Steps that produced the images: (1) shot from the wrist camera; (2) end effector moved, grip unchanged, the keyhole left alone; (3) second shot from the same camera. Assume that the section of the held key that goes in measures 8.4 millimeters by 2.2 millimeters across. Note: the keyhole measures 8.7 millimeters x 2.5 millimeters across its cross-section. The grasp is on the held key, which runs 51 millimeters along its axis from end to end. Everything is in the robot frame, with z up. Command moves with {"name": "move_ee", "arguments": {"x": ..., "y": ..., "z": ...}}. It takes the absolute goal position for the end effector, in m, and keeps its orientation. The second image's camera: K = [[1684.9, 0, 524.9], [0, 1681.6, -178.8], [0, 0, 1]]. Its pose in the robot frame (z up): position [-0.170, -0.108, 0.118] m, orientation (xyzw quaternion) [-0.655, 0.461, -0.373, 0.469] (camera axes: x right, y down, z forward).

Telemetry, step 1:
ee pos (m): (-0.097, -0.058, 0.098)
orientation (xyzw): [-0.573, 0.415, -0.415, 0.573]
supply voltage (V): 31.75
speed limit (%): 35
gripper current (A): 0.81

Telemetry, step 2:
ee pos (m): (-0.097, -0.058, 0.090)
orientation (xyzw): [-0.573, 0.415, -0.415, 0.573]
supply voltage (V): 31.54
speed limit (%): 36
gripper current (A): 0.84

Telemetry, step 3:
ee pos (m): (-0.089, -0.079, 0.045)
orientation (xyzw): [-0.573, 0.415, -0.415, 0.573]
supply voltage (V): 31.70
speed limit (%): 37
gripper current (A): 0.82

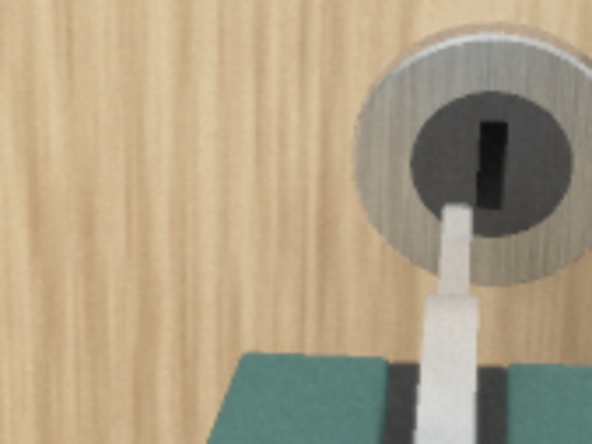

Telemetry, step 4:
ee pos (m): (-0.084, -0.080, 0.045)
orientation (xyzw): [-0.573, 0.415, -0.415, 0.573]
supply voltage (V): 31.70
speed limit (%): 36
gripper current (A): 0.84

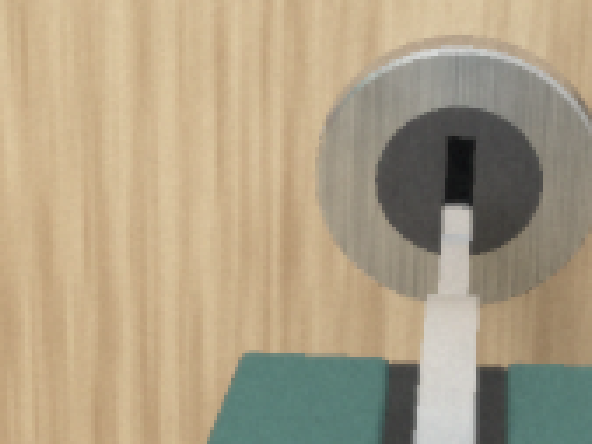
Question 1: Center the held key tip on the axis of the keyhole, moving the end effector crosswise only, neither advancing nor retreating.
{"name": "move_ee", "arguments": {"x": -0.084, "y": -0.080, "z": 0.045}}
